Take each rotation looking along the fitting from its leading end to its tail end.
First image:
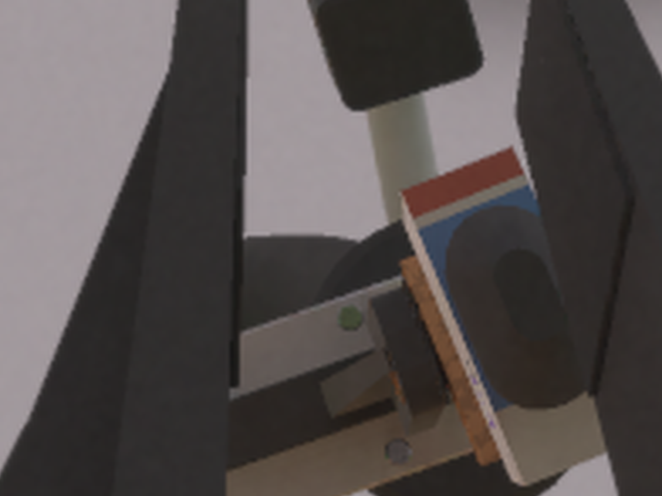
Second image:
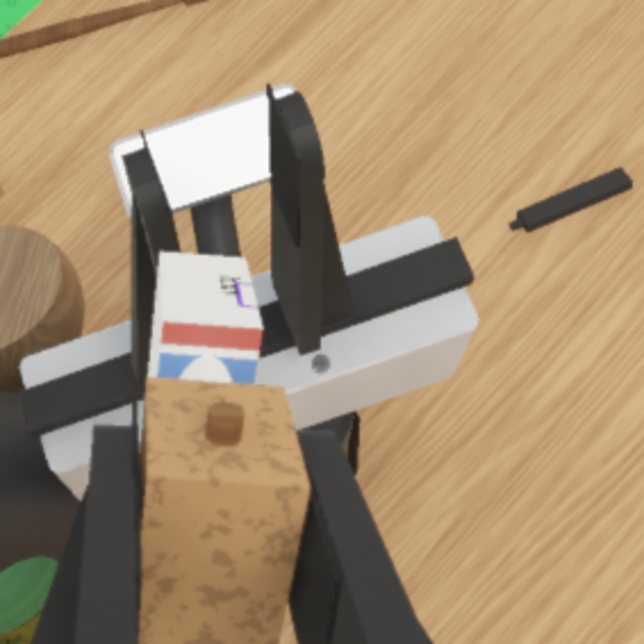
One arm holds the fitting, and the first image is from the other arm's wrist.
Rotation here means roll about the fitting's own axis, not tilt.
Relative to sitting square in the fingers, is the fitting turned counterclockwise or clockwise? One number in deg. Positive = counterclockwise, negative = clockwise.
2
